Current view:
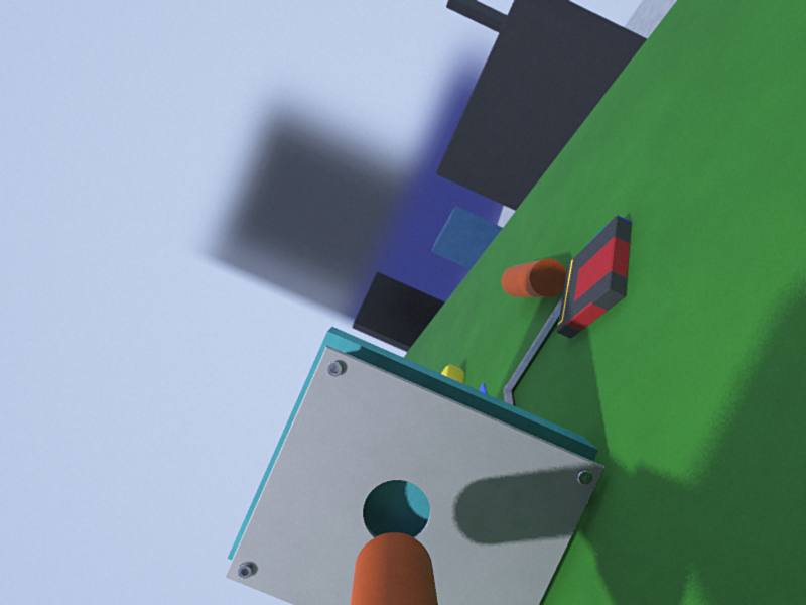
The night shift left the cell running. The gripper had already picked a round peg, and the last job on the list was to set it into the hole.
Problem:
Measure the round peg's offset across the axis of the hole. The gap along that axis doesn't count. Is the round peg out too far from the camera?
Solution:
Yes

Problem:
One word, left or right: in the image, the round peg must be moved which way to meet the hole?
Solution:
right

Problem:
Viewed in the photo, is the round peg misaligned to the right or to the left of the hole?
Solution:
Left
